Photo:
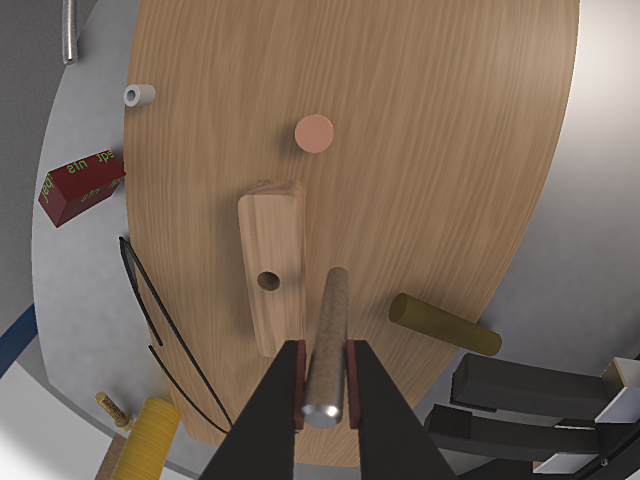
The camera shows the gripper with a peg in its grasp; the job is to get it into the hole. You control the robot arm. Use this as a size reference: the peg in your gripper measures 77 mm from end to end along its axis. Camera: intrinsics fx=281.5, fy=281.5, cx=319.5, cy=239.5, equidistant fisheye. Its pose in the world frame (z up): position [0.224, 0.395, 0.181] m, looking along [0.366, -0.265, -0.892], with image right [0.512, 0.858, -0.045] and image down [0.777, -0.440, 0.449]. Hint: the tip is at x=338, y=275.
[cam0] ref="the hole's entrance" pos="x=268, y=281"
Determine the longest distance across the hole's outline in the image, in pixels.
24
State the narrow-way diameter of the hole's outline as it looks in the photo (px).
19
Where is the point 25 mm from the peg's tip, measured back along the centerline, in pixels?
x=335, y=305
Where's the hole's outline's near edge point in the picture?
x=269, y=271
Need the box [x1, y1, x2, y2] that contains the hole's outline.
[257, 271, 280, 290]
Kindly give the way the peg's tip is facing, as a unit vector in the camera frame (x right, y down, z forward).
[0.11, -0.35, 0.93]
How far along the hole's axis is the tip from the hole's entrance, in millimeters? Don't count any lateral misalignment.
5.1 mm
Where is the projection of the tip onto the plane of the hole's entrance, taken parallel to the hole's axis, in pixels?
x=338, y=269
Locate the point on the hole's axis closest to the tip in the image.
x=266, y=287
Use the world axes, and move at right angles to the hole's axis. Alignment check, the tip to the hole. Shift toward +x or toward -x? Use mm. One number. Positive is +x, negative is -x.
-10.7
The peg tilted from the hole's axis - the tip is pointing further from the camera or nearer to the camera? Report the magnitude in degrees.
5 degrees further
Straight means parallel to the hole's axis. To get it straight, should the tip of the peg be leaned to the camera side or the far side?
Lean it 5° to the camera side.
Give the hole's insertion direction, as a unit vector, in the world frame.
[0.00, 0.00, -1.00]
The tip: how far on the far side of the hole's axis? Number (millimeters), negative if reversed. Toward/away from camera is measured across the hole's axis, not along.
-14.2
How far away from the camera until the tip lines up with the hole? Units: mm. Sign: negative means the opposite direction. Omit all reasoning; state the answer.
14.2
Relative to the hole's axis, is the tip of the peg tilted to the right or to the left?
Right
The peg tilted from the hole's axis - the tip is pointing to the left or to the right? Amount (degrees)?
5 degrees right
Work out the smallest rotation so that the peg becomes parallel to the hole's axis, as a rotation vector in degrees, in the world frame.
[0, 7, 0]
